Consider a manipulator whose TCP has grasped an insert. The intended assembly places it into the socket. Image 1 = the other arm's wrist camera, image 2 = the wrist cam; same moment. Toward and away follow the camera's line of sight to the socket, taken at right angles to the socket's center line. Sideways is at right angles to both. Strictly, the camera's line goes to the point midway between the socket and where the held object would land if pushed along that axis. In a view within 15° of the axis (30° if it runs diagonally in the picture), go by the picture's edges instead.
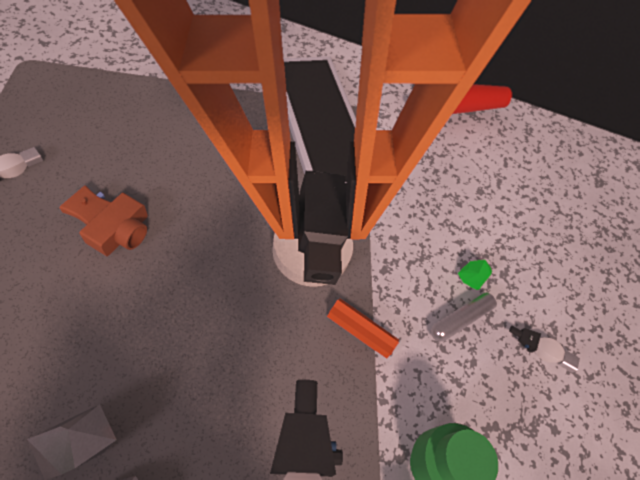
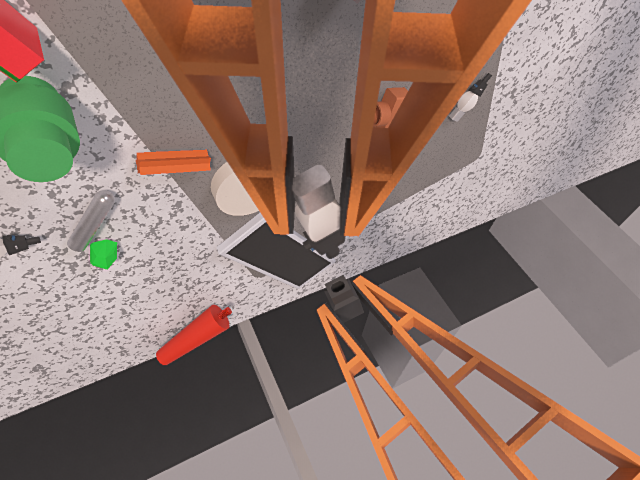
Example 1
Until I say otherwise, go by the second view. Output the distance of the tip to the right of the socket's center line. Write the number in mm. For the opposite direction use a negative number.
3.3

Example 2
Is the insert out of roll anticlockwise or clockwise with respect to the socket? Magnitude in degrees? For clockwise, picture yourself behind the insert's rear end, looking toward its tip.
anticlockwise, 5°

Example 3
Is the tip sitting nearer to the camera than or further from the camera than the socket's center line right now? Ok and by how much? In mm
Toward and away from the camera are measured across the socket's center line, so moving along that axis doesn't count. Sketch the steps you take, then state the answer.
The second view: tip at (332, 253), socket at (337, 286)
The first view: tip at (306, 381), socket at (322, 277)
Let g be the gap along the axis, d the offset away from the second view's camera, and s the offset to the right in the second view
s ≈ 3.3 mm
In the second view it looks 10.7 mm out along the axis: 0.36 g + 0.93 d - 0.02 s = 10.7
In the first view it looks 22.9 mm out along the axis: 0.89 g + 0.45 d - 0.13 s = 22.9
Solving: g = 25.3 mm, d = 1.8 mm
Answer: further, 1.8 mm

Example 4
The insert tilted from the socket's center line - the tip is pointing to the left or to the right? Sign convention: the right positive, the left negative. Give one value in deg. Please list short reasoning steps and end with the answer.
Tip at (332, 253)
30 mm back along its center line: (318, 209)
If it were straight, that would be at (315, 210)
The difference has a component of 3.9 px to the right
At about 3.58 px/mm, that's 3.9 / 3.58 = 1.1 mm
Its rear end leans asin(1.1 / 30) = 2° that way, so its tip points to the left
Answer: -2

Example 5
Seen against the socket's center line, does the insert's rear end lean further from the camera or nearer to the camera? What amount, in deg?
0°

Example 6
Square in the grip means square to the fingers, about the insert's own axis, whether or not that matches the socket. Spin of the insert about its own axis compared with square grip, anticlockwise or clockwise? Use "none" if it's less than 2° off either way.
anticlockwise
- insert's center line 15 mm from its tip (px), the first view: (303, 456)
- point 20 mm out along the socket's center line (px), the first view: (322, 356)
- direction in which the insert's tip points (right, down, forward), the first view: [0.03, -0.83, 0.55]
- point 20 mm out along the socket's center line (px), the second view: (328, 267)
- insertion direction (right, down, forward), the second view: [0.19, 0.43, 0.88]
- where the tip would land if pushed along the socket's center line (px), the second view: (343, 279)
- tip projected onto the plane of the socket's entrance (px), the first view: (308, 278)

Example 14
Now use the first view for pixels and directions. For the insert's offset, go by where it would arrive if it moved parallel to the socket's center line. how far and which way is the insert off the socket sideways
3.6 mm left

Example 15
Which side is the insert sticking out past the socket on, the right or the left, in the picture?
left
